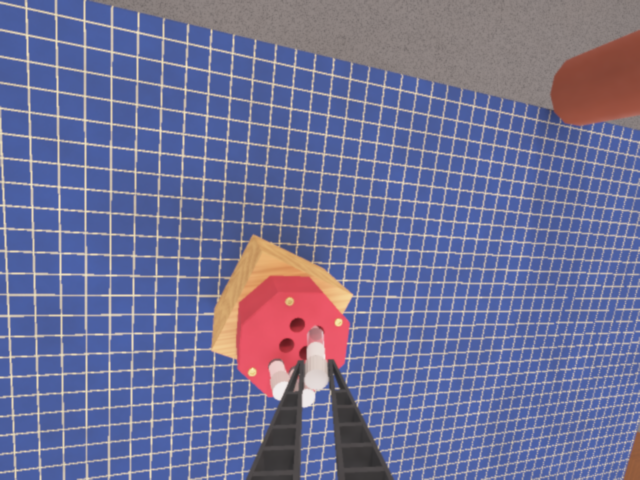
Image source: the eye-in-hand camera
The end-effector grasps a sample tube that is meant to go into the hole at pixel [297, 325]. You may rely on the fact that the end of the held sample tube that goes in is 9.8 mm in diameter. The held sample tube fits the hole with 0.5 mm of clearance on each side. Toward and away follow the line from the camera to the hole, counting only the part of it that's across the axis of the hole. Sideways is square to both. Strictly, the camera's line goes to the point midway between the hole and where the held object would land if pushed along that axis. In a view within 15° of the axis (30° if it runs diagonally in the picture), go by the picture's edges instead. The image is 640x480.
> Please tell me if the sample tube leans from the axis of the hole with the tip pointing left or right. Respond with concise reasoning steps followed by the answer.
Tip at (315, 327)
30 mm back along its center line: (315, 355)
If it were straight, that would be at (329, 350)
The difference has a component of 14.6 px left
At about 1.82 px/mm, that's 14.6 / 1.82 = 8.0 mm
Its tail end leans asin(8.0 / 30) = 15° that way, so its tip points right
Answer: right
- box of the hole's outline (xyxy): [289, 317, 305, 332]
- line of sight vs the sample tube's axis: 31°
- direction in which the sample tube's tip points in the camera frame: [-0.03, -0.27, 0.96]
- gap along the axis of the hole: 10.1 mm
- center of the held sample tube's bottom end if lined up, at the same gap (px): (300, 331)
